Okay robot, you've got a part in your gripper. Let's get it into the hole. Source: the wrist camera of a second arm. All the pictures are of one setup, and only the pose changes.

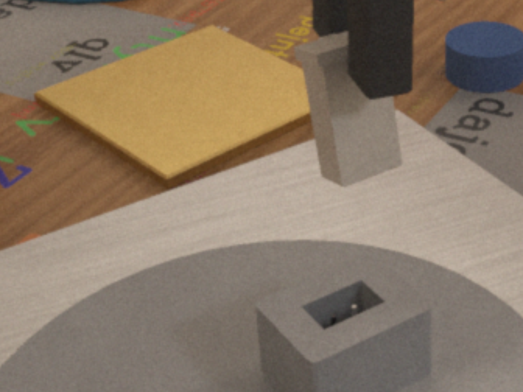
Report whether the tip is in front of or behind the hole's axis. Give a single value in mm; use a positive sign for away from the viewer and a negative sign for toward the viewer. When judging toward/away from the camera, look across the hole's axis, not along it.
2.5
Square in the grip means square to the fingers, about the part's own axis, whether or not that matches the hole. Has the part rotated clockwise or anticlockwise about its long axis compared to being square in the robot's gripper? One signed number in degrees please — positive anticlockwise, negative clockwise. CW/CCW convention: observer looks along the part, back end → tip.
13
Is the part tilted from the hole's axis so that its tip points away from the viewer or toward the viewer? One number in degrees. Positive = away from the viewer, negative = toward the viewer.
-11
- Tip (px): (362, 172)

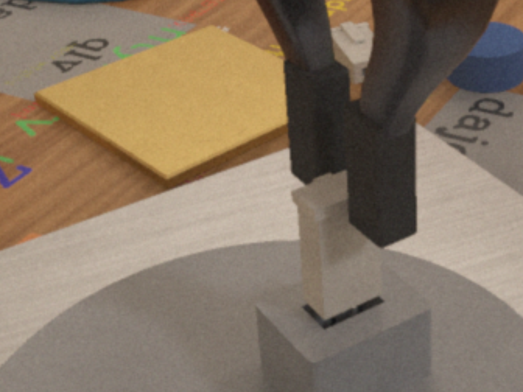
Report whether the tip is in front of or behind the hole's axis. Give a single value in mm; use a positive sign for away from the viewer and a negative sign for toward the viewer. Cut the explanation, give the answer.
0.0
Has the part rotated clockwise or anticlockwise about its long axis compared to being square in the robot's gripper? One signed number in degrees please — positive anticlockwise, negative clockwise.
0
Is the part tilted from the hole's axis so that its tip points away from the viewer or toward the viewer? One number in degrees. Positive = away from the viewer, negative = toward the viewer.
0
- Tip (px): (343, 298)

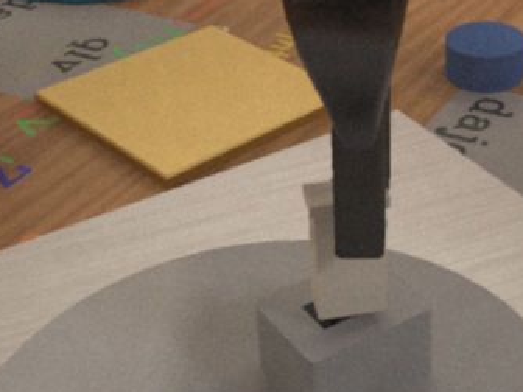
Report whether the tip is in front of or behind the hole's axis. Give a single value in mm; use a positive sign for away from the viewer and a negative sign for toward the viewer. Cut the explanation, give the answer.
-2.0
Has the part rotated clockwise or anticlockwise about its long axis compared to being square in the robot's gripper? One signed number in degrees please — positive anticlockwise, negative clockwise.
15
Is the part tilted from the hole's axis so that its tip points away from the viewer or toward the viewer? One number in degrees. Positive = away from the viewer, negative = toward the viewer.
-2
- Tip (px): (349, 304)

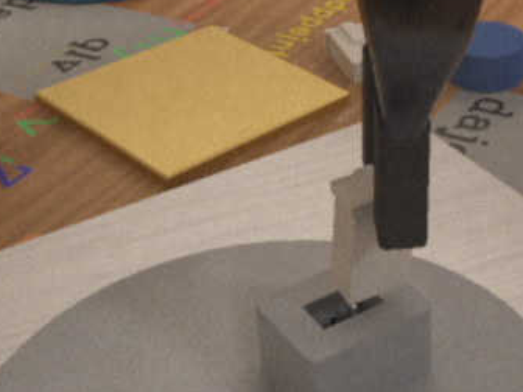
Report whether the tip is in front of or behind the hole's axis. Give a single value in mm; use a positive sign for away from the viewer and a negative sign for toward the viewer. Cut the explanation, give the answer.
1.1
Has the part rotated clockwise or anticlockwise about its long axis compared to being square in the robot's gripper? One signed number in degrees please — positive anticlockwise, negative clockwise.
24
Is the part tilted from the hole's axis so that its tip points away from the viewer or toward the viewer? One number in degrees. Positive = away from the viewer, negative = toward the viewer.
8
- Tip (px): (369, 282)

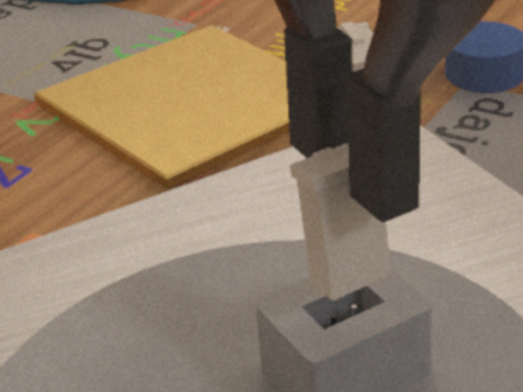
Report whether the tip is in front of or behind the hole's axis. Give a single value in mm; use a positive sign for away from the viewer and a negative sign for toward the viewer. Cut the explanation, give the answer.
-3.7
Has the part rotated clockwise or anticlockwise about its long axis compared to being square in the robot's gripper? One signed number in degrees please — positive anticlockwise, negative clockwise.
0
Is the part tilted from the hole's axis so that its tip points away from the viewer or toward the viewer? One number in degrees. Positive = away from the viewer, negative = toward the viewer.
-5
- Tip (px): (351, 280)

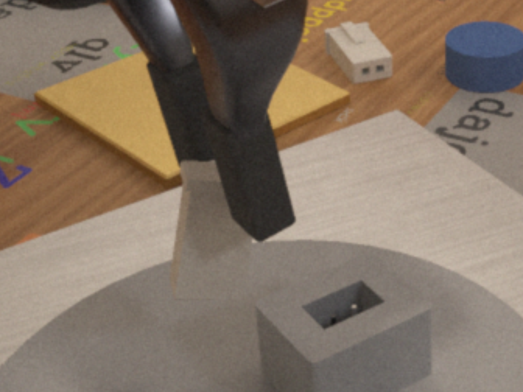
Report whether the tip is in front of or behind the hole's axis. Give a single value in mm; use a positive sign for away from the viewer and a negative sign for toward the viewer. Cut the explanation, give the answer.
5.6
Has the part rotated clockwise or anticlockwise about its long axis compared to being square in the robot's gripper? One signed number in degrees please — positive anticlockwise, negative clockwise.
-18
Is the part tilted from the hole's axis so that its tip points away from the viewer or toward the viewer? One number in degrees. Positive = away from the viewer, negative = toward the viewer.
-8
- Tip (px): (205, 290)

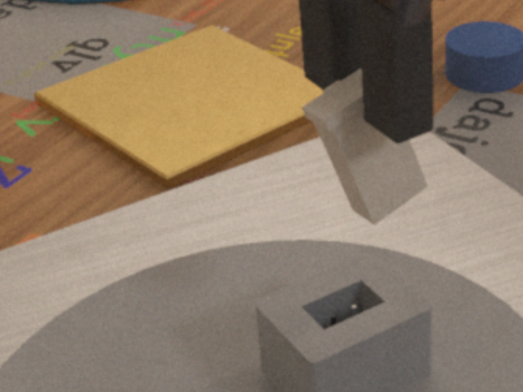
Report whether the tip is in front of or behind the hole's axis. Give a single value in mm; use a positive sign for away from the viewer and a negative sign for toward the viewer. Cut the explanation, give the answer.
5.1
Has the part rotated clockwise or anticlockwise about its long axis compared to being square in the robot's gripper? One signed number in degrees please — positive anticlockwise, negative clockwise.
1
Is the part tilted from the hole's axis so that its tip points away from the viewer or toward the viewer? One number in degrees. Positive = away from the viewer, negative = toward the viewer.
3
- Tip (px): (390, 199)

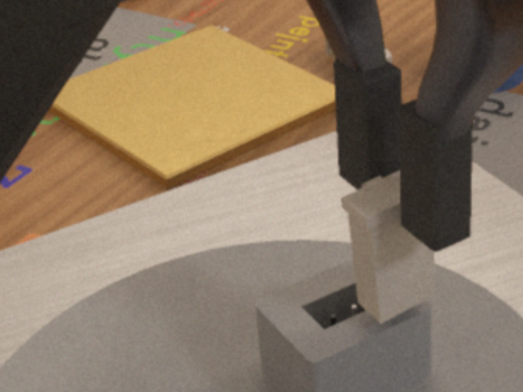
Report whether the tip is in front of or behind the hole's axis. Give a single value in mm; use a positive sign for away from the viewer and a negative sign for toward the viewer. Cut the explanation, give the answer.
-2.3
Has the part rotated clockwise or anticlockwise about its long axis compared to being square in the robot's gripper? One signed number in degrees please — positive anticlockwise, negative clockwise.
0
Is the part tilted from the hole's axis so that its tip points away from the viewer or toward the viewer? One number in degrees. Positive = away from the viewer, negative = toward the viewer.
3
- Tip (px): (397, 299)
